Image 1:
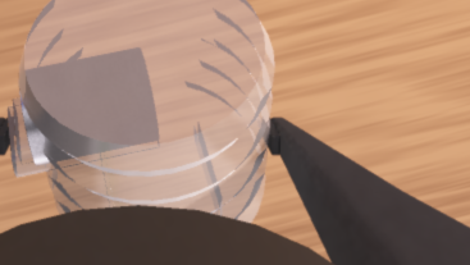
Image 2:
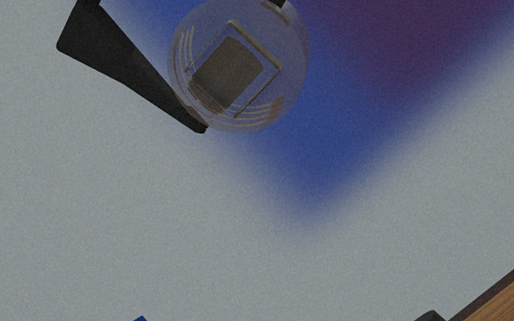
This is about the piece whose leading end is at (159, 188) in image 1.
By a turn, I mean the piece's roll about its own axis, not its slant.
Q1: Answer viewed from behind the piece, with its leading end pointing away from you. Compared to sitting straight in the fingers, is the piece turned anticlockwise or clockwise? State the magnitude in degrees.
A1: Anticlockwise, 11.0°
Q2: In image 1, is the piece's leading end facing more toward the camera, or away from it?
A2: Away
